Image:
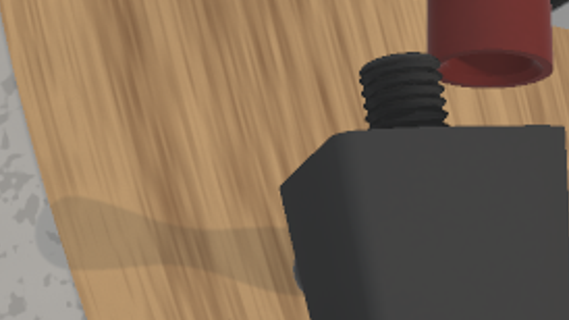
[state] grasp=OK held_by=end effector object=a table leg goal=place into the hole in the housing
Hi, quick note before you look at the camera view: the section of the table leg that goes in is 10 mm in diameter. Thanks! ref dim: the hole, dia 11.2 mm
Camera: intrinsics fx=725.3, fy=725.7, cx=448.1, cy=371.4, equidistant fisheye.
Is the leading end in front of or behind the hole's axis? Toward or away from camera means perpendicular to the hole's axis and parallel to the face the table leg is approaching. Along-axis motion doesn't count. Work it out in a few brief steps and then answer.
Leading end at x=399, y=65, hole at x=490, y=70
Gap along the axis ≈ 1.0 mm
Pushed straight in, it lands at x=399, y=57
Its miss has a component of 13.3 px toward the viewer
Scale that way ≈ 2.61 px/mm
Offset = 13.3 / 2.61 = 5.1 mm
So: In front
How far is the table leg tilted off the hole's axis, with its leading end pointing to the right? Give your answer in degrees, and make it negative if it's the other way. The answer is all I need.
-8
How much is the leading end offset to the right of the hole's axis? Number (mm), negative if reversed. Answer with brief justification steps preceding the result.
Leading end at x=399, y=65, hole at x=490, y=70
Gap along the axis ≈ 1.0 mm
Pushed straight in, it lands at x=399, y=57
Its miss has a component of 91.1 px to the left
Scale that way ≈ 8.19 px/mm
Offset = 91.1 / 8.19 = 11.1 mm
So: -11.1
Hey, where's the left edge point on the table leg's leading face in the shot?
x=359, y=71
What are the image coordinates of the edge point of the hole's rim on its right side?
x=534, y=71
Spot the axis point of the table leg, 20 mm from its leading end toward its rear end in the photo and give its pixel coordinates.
x=422, y=228
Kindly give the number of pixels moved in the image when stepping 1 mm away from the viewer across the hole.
2.5
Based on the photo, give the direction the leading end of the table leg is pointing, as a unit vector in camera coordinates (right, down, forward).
[-0.14, -0.98, -0.10]
